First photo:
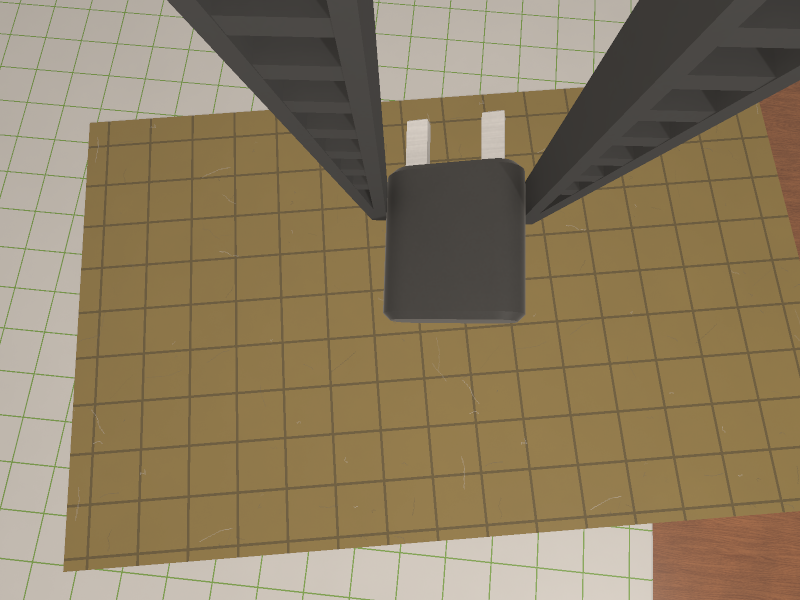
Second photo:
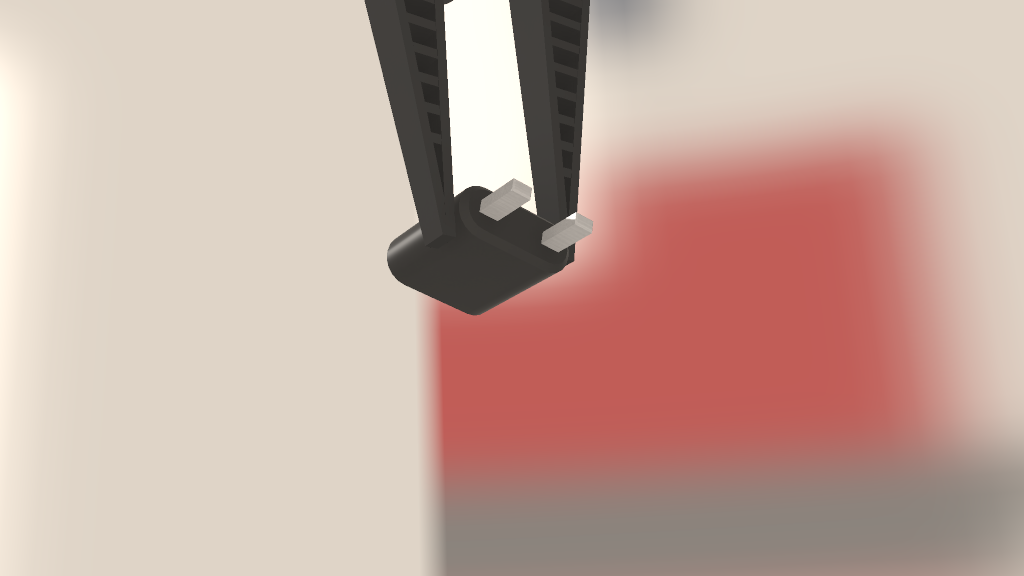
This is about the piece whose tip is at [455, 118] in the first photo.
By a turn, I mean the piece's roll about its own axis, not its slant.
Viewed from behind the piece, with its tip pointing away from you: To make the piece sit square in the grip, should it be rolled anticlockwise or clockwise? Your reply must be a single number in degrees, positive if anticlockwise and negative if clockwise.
-15

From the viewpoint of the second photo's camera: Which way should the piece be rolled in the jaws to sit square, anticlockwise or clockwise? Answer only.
anticlockwise

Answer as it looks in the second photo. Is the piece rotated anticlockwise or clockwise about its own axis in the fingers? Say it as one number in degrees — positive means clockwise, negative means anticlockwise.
15

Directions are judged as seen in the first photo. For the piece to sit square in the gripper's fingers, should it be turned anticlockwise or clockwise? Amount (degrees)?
15° clockwise
